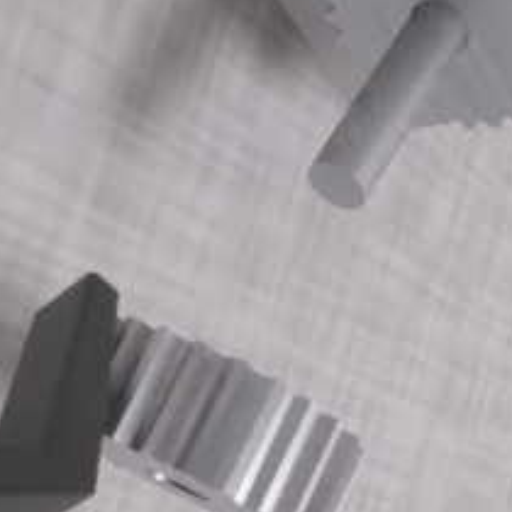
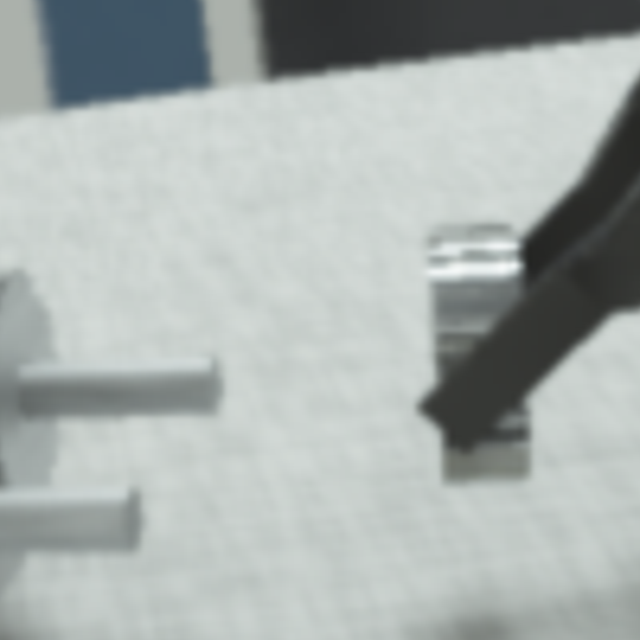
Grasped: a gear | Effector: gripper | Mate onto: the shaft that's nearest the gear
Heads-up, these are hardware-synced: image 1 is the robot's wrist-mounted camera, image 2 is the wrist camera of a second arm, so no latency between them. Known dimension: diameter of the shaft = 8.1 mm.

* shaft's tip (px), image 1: (336, 186)
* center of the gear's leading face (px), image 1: (221, 390)
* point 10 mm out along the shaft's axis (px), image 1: (295, 249)
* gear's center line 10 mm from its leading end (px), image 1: (182, 470)
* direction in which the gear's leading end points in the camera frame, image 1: [0.44, -0.89, 0.13]
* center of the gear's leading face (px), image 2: (434, 357)
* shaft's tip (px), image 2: (216, 385)
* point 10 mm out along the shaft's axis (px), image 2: (287, 382)
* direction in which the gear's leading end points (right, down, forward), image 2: [-0.97, 0.06, 0.25]
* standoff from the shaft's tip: 30.5 mm
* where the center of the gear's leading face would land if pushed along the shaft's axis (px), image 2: (214, 365)
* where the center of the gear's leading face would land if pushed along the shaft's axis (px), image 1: (353, 185)
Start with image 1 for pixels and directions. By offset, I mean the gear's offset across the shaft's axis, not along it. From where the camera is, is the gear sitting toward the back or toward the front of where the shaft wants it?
front
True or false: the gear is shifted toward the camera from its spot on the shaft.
True
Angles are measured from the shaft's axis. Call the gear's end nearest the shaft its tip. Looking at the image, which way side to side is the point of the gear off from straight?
Left
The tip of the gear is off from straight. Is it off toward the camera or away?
toward
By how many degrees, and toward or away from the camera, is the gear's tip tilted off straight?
5 degrees, toward the camera.
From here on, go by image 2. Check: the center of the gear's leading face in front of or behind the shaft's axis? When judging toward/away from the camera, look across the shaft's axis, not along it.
in front
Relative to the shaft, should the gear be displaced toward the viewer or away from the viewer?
Away from the viewer
